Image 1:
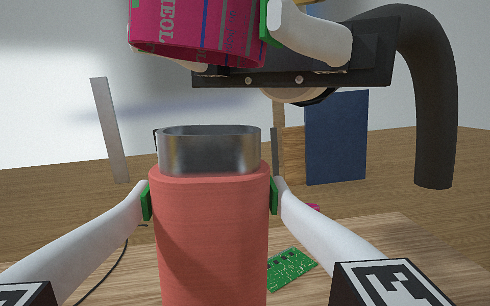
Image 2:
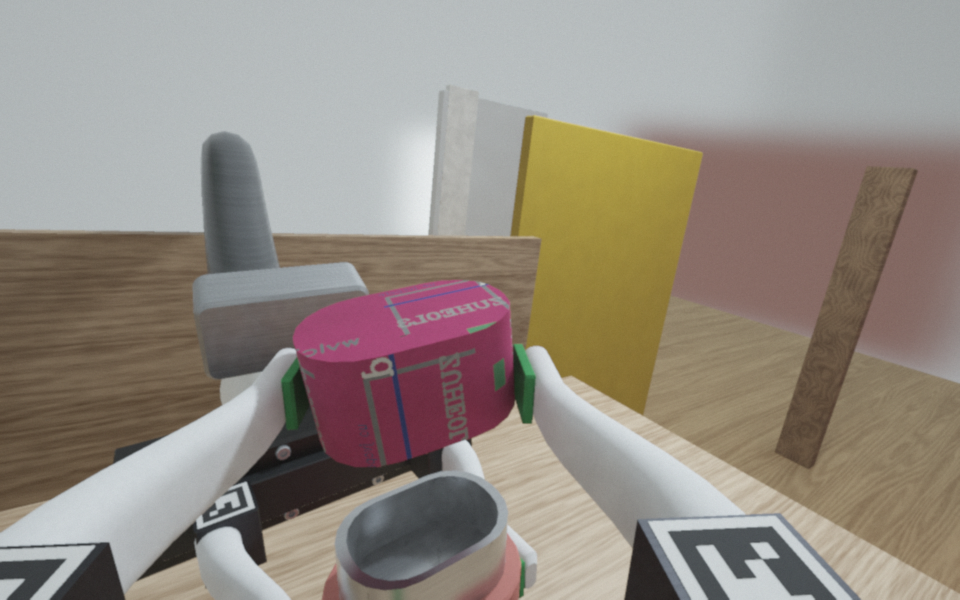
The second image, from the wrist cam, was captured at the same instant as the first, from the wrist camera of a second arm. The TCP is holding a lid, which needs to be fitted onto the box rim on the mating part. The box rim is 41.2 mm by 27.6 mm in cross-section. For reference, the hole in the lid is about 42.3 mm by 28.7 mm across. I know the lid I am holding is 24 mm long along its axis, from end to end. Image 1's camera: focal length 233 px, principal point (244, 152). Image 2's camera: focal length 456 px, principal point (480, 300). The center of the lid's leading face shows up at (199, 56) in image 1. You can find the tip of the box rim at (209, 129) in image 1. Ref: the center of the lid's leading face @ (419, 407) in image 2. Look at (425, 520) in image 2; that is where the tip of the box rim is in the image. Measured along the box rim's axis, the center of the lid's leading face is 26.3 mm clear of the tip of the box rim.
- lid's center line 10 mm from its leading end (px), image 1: (201, 25)
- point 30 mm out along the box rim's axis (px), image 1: (207, 48)
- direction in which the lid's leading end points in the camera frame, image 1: [-0.14, 0.96, 0.23]
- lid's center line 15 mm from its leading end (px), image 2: (410, 352)
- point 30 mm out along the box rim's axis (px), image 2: (424, 410)
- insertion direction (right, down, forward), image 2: [-0.03, 0.95, 0.31]
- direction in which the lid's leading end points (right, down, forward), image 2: [0.08, 0.92, 0.39]
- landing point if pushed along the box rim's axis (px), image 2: (421, 499)
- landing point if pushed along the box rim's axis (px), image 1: (202, 132)
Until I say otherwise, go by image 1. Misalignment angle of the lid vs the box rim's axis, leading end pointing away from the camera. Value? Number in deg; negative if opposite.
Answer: 0
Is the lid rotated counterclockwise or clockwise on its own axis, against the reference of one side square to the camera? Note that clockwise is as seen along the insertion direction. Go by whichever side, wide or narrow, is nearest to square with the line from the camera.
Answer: clockwise
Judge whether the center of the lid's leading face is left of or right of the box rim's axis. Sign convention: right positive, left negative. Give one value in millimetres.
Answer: -3
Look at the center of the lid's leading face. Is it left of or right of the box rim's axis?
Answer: left
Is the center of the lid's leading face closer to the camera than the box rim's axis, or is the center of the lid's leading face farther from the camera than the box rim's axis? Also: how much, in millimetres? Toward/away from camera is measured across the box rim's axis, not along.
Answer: 6 mm closer
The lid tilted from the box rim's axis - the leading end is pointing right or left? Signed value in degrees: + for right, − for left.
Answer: -8
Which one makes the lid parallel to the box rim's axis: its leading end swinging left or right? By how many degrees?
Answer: 8 degrees right
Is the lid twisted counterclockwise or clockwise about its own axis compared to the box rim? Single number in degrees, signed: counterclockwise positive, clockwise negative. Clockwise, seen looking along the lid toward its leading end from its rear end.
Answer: -13
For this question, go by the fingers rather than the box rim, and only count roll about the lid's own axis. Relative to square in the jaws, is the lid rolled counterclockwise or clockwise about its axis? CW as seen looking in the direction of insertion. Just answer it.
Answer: counterclockwise
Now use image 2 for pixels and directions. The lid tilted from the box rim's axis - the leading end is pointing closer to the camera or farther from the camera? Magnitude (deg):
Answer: 4 degrees farther
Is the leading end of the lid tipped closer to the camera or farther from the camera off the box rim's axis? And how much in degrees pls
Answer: 4 degrees farther
